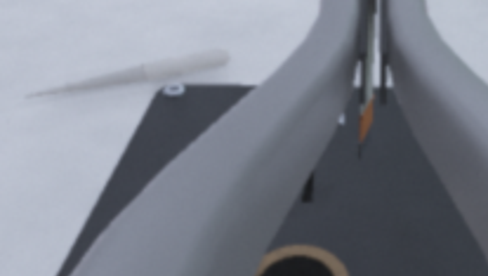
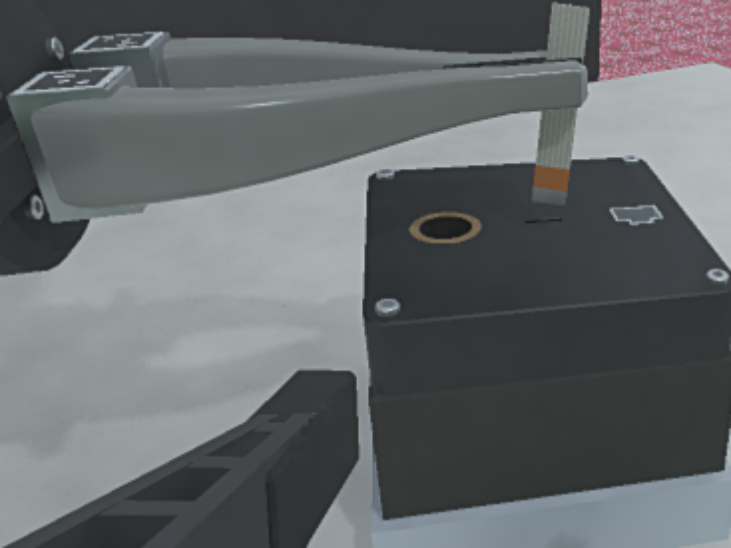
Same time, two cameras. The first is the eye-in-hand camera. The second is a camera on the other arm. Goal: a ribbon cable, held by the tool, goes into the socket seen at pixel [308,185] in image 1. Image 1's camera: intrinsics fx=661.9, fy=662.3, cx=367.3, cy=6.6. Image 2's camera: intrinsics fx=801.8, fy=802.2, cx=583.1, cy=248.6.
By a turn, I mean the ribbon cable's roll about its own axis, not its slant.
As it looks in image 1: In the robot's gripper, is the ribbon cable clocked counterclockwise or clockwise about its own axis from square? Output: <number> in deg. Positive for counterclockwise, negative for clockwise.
-14

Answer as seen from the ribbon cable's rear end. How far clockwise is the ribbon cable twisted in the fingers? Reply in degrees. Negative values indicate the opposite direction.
+14
